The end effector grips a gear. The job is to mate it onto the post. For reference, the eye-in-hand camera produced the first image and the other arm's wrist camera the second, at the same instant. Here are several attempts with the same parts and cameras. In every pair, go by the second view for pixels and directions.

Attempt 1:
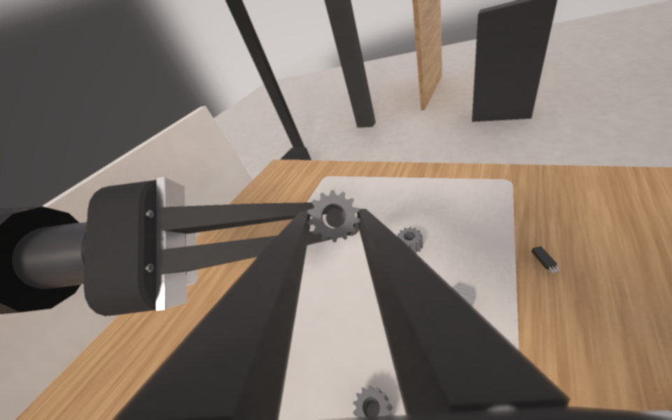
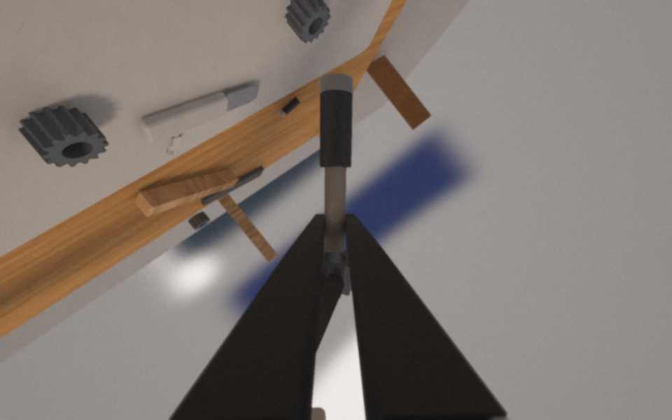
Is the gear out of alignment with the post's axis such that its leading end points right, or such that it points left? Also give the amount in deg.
Right, 5°
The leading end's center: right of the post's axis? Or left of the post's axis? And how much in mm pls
0.0 mm
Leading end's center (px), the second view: (334, 257)
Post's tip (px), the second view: (334, 249)

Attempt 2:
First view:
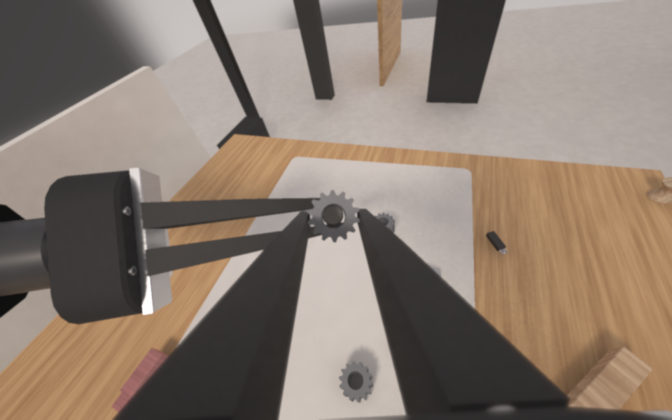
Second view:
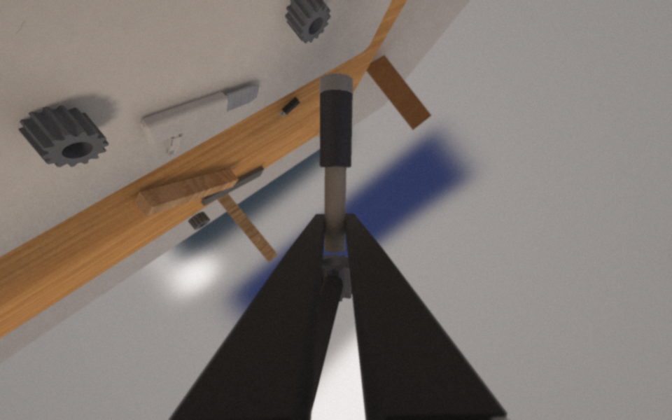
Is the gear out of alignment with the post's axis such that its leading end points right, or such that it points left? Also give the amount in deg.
Left, 2°
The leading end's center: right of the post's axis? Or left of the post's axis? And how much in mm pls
Left, 1.6 mm
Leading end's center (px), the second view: (331, 261)
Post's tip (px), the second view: (334, 249)

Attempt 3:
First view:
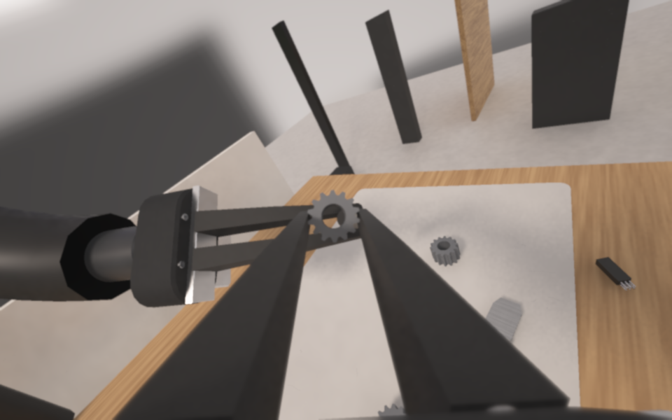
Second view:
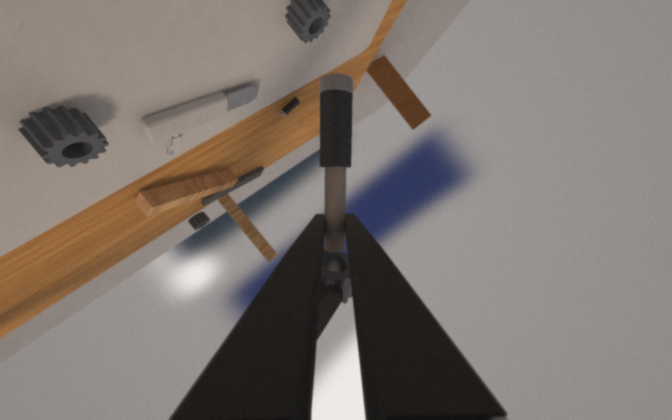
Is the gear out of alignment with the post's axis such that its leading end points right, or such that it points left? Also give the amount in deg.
Right, 11°
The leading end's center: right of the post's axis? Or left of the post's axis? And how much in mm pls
Right, 0.5 mm
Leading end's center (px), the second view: (335, 263)
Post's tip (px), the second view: (334, 249)

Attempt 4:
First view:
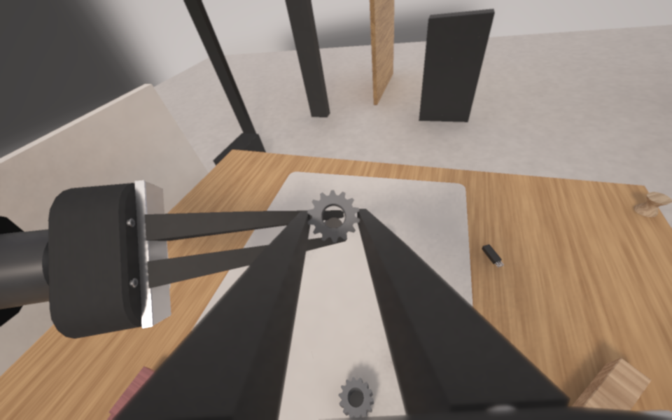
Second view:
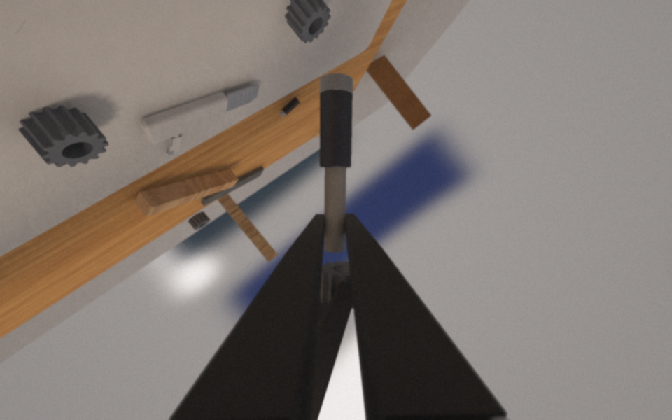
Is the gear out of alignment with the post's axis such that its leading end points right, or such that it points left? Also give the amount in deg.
Right, 1°
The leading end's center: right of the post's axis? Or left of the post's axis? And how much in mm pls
Right, 5.7 mm
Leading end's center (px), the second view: (344, 268)
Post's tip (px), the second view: (334, 249)
